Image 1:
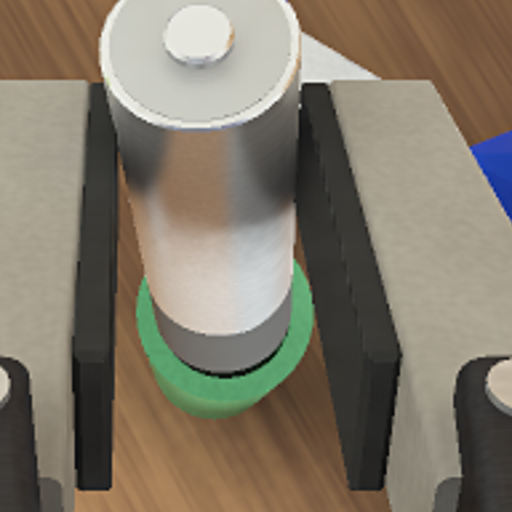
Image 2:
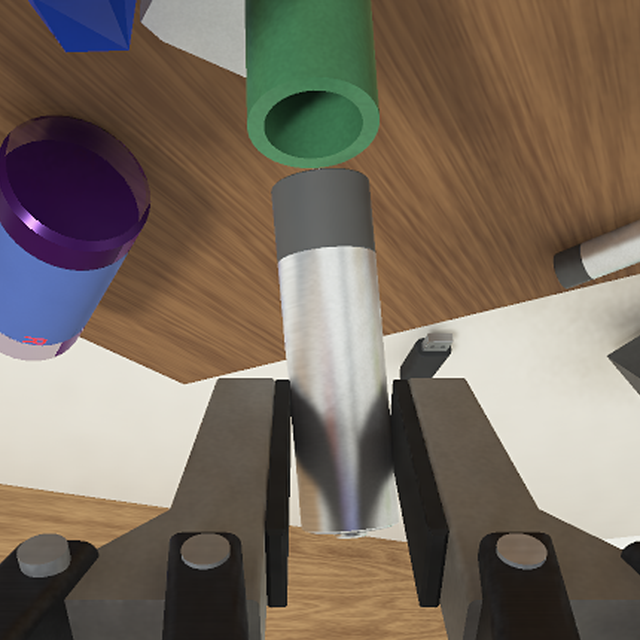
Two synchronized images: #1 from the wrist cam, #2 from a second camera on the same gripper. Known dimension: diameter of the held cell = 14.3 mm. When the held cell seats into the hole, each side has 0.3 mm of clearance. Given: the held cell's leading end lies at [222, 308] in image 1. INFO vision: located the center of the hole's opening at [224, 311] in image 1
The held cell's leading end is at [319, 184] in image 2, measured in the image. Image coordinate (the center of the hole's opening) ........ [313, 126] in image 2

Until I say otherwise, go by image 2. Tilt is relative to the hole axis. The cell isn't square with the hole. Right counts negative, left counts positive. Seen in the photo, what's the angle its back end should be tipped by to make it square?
2°
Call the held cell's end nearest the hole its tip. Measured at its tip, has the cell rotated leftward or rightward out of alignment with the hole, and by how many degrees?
Leftward, 2°
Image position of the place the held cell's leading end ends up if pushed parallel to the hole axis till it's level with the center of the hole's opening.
[316, 122]
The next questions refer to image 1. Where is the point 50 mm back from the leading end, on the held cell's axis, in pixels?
[199, 41]
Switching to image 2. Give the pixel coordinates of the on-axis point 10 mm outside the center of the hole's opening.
[316, 184]
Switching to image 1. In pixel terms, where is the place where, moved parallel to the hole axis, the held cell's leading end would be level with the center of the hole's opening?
[220, 319]
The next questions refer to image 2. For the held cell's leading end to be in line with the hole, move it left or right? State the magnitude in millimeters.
Left, 0.5 mm
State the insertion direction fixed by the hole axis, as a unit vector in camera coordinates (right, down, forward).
[-0.04, -0.96, 0.26]
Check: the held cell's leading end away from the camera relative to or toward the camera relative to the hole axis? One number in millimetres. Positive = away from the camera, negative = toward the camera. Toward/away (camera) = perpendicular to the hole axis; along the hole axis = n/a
-0.8
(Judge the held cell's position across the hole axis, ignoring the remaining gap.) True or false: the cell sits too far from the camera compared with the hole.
False
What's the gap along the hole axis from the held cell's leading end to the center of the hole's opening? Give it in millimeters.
10.6 mm
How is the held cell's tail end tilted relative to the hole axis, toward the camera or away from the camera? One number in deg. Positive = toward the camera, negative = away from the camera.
-16
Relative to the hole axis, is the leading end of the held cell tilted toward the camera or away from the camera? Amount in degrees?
Toward, 16°
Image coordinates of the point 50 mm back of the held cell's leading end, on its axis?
[350, 527]
